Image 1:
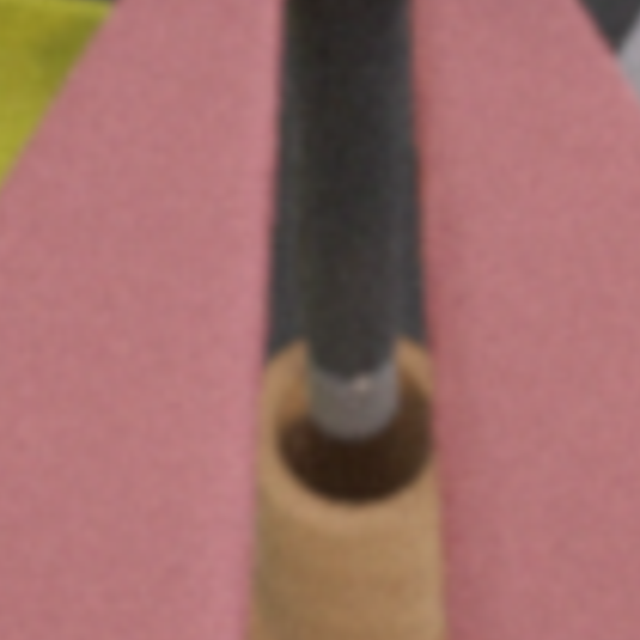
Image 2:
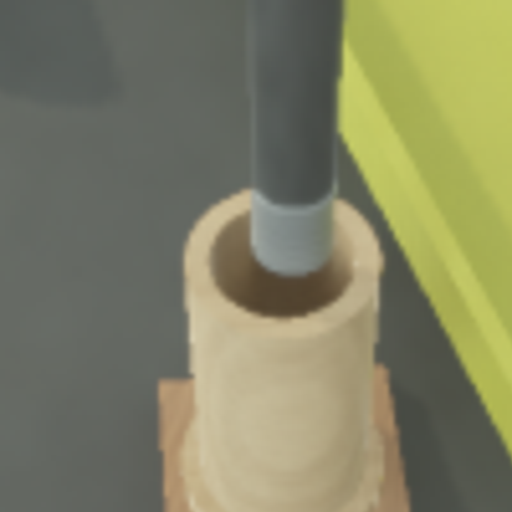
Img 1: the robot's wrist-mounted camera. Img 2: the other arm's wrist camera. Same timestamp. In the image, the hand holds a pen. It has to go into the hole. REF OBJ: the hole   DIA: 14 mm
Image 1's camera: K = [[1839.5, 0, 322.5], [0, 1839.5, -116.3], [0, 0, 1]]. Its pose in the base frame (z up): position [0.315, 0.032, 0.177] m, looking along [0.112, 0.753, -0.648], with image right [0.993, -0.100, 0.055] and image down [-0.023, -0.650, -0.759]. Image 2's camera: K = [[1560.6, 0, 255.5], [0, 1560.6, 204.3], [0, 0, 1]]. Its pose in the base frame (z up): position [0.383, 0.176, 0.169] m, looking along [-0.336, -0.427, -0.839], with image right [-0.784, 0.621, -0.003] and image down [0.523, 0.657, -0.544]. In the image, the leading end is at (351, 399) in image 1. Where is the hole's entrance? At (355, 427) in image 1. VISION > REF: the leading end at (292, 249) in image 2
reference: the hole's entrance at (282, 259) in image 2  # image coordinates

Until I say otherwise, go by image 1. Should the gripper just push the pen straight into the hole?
Yes. It's lined up and straight, so slide it straight in.
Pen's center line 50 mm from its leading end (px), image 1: (347, 29)
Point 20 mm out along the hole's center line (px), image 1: (356, 307)
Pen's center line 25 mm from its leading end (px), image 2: (295, 52)
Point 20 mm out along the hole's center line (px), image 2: (282, 110)
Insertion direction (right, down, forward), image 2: [0.01, 0.65, 0.76]
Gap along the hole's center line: 3 mm
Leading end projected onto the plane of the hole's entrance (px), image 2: (292, 266)
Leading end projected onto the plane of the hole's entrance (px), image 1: (351, 413)

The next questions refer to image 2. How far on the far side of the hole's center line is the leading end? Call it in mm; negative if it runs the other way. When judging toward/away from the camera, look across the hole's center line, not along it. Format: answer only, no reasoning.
-1

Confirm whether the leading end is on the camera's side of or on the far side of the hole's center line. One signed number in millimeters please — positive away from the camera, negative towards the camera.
-1
